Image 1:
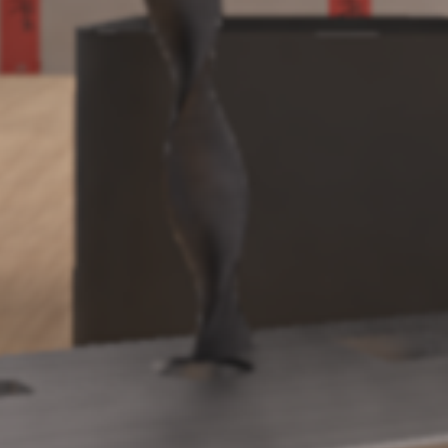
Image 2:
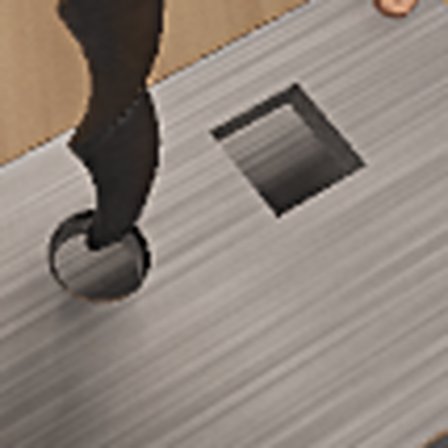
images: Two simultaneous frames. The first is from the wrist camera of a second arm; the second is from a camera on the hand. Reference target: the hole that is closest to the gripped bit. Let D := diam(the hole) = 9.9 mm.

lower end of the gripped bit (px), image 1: [224, 354]
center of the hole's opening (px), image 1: [202, 367]
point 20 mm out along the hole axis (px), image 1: [203, 179]
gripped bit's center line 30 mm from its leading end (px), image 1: [192, 80]
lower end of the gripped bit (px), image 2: [115, 220]
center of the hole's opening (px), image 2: [99, 255]
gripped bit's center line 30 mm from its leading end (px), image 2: [111, 73]
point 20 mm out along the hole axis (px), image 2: [120, 169]
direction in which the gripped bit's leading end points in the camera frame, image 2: [0.11, 0.50, 0.86]
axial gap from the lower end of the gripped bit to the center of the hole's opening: 0.5 mm
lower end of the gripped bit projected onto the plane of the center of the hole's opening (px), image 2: [115, 222]
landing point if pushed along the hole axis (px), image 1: [224, 359]

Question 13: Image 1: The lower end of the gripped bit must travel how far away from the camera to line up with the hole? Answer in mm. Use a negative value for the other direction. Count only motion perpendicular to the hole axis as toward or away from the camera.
-3.8

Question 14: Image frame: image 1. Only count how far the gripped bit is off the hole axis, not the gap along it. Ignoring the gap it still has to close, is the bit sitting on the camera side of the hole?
No

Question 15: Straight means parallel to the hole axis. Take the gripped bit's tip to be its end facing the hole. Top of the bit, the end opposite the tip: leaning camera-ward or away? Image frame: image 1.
Away

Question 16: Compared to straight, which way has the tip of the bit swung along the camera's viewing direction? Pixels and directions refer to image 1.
Toward the camera
